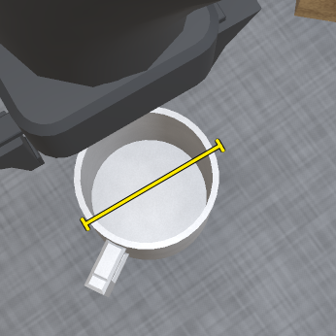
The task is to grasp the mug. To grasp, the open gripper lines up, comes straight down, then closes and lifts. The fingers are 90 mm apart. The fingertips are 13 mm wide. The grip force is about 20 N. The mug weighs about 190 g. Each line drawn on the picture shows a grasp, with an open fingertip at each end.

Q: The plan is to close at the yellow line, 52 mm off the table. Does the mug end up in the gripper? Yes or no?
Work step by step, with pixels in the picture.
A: Open fingertips: [85, 224] and [220, 145]
Way in: clear.
The fingers overlap it by 25 mm from their tips.
Width at the pads: 78 mm
Once gripped, the pads press on it head-on.
Weight: about 190 g
Center of mass: [143, 198], 4 mm horizontally from the middle of where it's gripped
The pads can hold that.
Answer: Yes
